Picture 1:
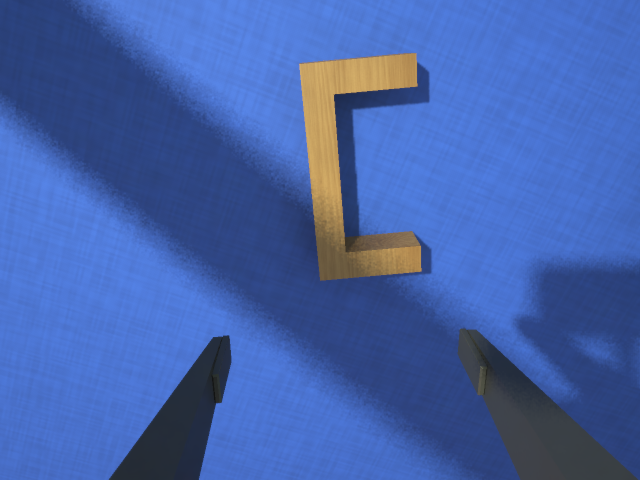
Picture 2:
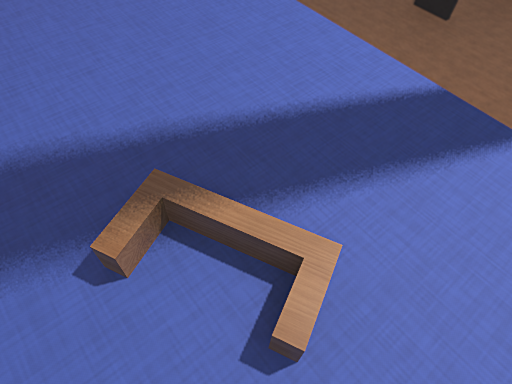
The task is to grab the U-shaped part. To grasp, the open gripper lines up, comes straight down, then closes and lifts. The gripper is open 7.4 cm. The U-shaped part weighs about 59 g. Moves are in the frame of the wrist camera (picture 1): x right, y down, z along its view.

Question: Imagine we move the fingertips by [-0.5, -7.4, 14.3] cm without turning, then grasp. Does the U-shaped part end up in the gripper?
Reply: Yes.

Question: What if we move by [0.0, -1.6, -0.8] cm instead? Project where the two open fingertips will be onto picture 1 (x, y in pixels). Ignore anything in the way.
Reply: [226, 300] and [464, 293]

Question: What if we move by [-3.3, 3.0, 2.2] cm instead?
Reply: [150, 418] and [352, 412]

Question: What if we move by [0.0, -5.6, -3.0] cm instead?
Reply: [211, 159] and [488, 153]

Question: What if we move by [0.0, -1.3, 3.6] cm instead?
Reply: [246, 295] and [433, 290]

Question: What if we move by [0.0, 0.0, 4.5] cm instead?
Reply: [249, 324] and [428, 319]

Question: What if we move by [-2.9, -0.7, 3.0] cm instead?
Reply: [169, 311] and [363, 306]

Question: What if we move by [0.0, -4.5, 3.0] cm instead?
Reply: [244, 212] and [437, 208]

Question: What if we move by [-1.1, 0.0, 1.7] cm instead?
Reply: [206, 338] and [414, 332]
